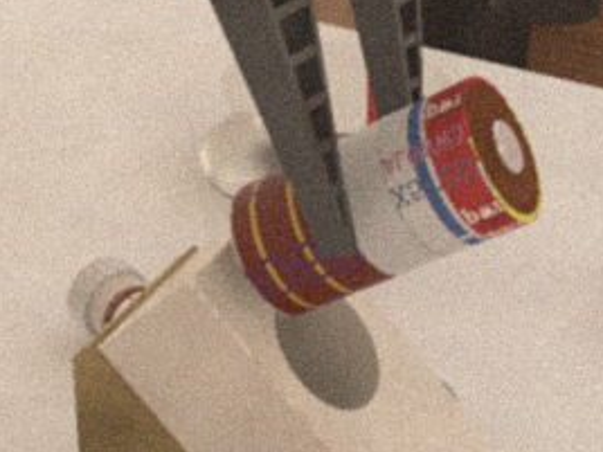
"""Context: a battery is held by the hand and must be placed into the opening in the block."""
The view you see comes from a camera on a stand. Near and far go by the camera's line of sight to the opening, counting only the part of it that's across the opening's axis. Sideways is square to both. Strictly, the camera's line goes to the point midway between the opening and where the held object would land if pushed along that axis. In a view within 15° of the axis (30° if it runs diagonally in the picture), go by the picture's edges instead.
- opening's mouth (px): [328, 344]
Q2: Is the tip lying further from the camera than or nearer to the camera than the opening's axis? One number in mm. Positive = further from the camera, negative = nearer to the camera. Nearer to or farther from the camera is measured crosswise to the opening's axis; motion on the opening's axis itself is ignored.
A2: -2.0
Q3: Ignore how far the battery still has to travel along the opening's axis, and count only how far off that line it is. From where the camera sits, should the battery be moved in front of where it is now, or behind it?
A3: behind
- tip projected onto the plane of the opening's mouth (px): [264, 256]
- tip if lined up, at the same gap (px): [337, 338]
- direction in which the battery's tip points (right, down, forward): [-0.77, 0.30, 0.56]
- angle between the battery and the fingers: 72°
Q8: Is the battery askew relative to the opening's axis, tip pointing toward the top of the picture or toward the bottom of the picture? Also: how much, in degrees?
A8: 10° up
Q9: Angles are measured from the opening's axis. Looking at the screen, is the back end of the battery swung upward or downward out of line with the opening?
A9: downward
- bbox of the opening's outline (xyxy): [274, 280, 379, 410]
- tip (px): [272, 250]
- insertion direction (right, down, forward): [-0.63, 0.42, 0.65]
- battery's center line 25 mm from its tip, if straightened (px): [347, 197]
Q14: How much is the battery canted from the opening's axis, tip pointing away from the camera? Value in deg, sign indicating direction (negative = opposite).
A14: -6
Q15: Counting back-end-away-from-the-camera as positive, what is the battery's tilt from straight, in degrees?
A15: 6 degrees
